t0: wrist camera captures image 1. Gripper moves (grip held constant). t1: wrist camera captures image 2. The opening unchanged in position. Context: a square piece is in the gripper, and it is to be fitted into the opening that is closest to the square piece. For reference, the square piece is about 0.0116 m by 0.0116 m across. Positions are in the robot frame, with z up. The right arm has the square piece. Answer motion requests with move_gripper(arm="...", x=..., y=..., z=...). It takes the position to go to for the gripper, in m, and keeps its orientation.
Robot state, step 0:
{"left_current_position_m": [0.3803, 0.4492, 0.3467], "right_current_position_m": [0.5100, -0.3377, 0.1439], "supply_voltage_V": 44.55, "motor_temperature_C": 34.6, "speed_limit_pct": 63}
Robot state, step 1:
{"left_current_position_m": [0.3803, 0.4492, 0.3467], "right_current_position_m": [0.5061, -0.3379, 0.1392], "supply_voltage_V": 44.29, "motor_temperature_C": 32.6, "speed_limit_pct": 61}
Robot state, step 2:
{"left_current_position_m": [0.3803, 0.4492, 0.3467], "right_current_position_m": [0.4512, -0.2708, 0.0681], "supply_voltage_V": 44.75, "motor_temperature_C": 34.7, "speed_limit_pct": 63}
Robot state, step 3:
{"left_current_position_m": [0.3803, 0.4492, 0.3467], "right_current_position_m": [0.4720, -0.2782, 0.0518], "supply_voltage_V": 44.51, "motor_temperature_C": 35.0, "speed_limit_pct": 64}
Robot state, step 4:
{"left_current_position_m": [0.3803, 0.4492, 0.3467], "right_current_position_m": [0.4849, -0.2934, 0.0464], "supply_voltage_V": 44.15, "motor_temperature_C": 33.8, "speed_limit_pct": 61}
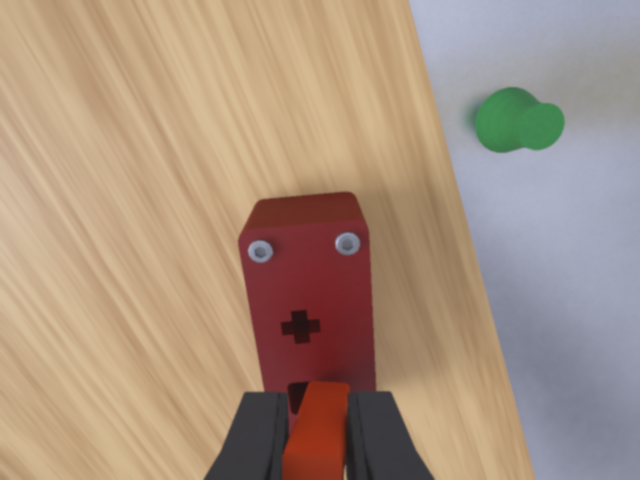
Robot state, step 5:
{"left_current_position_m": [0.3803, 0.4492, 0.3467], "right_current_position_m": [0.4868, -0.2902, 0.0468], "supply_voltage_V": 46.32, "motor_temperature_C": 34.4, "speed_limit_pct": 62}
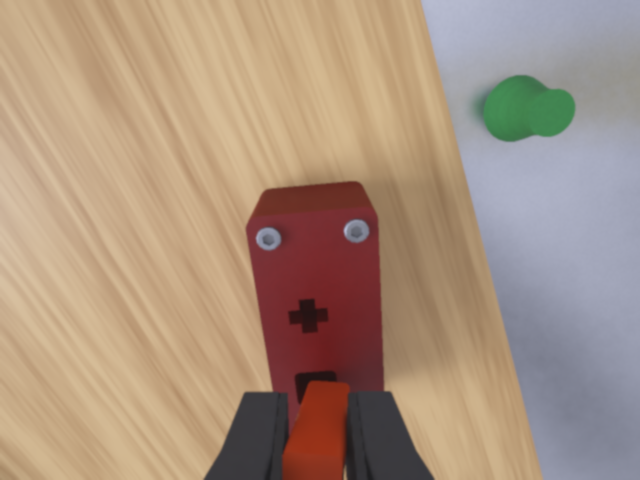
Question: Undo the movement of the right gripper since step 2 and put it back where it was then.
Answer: move_gripper(arm="right", x=0.4512, y=-0.2708, z=0.0681)

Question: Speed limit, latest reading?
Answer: 62%

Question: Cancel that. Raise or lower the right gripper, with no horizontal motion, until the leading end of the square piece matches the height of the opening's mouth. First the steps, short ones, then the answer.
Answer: Now at [0.4868, -0.2902, 0.0468]
Move by [0.0000, 0.0000, -0.0044]
x: 0.4868 + 0.0000 = 0.4868
y: -0.2902 + 0.0000 = -0.2902
z: 0.0468 - 0.0044 = 0.0424
Answer: move_gripper(arm="right", x=0.4868, y=-0.2902, z=0.0424)

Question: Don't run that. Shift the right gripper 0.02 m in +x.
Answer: move_gripper(arm="right", x=0.5068, y=-0.2902, z=0.0468)
